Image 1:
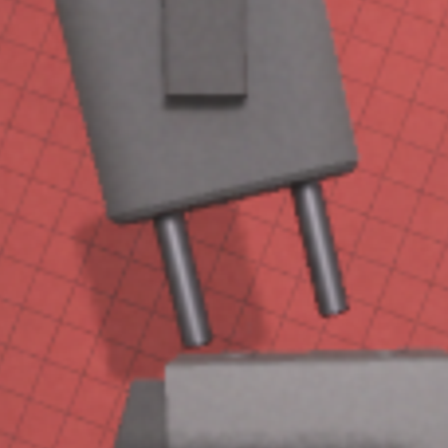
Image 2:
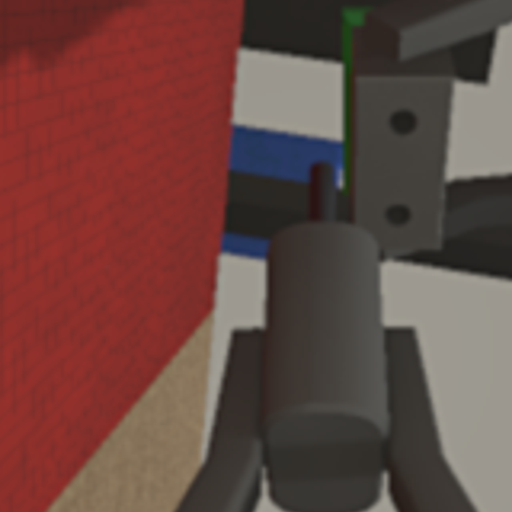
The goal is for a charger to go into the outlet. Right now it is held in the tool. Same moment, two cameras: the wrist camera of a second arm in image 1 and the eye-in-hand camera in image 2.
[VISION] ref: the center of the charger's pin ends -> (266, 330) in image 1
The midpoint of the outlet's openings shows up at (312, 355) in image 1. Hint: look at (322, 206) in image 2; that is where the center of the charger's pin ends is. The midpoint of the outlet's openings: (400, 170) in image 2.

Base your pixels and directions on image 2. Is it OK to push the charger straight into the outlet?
Not yet. Swing the charger's tail end 12 degrees nearer to the camera, pivoting on its leading end. Shift the charger 14 mm to the right and 5 mm nearer to the camera. Then push it straight in.
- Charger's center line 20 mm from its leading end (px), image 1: (233, 185)
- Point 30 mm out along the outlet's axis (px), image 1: (307, 110)
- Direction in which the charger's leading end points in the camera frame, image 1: [0.22, 0.97, 0.12]
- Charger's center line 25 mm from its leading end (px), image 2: (323, 320)
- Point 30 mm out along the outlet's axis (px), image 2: (412, 280)
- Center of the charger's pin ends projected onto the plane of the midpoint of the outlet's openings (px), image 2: (322, 199)
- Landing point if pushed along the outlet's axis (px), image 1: (267, 348)
